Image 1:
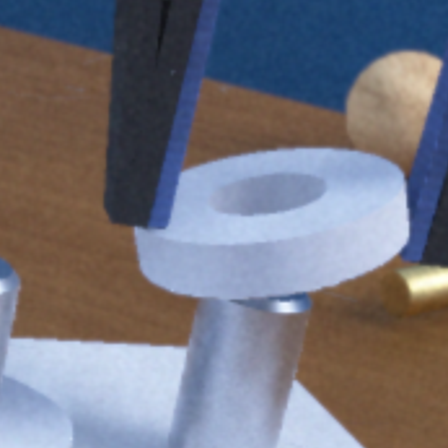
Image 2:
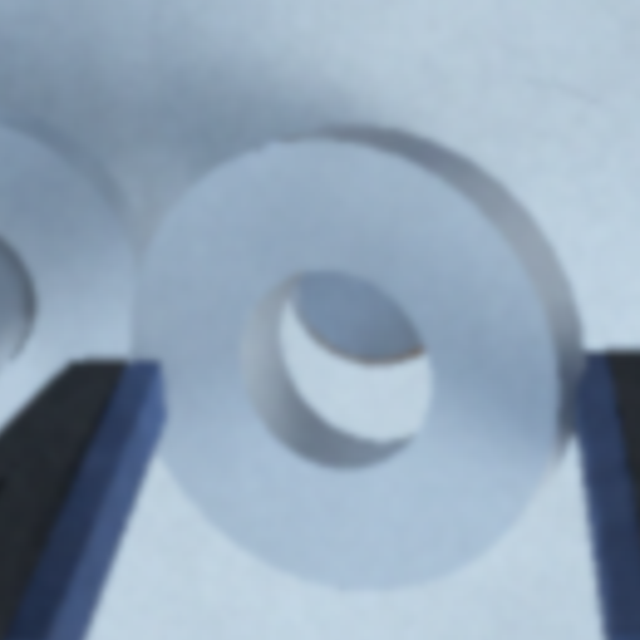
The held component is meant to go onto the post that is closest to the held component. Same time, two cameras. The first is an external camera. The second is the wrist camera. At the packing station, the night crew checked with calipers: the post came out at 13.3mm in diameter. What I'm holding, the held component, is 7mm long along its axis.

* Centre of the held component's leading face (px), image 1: [274, 247]
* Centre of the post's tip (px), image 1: [259, 283]
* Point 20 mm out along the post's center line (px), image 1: [298, 118]
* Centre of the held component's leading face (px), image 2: [371, 344]
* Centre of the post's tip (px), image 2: [375, 284]
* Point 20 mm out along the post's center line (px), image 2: [360, 377]
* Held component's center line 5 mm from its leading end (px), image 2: [342, 364]
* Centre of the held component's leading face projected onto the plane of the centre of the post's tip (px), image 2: [374, 321]
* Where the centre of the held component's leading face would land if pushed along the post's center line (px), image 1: [264, 291]

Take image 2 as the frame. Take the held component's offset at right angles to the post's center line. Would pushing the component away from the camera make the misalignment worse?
Yes

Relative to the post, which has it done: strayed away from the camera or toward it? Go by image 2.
away

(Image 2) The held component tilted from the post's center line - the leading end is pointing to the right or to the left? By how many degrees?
Right, 20°

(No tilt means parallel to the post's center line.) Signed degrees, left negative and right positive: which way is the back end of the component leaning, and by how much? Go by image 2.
-20°

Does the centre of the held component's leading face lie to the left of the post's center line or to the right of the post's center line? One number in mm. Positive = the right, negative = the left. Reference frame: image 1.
+0.7

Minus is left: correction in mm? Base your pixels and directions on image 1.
-0.7 mm
